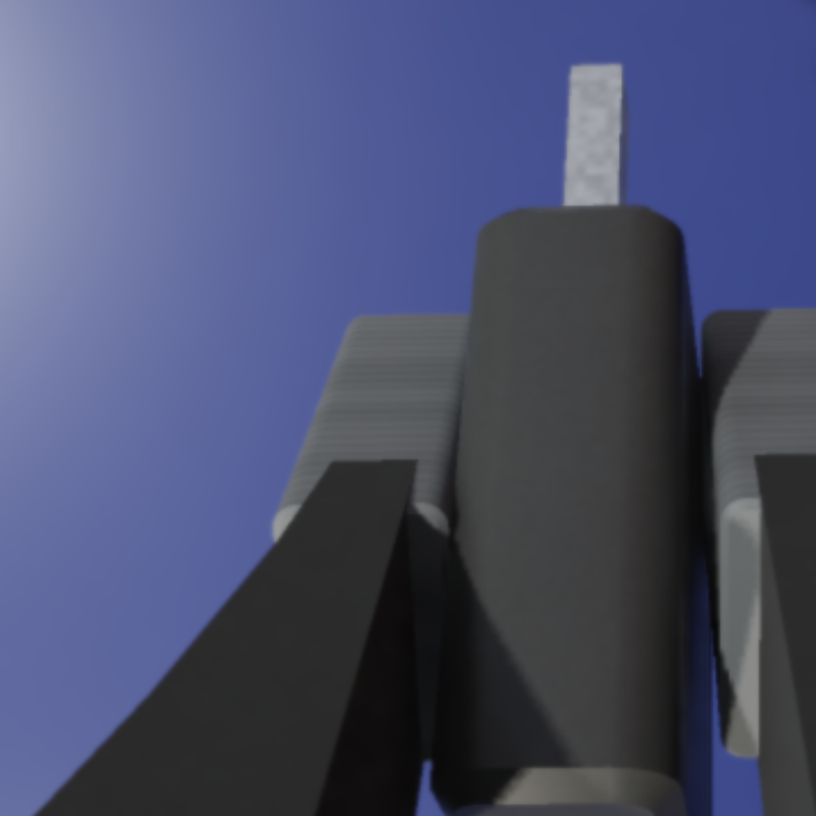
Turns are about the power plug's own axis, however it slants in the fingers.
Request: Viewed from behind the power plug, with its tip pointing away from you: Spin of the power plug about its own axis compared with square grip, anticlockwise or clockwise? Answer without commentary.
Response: Anticlockwise

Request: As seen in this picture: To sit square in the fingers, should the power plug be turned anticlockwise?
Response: No
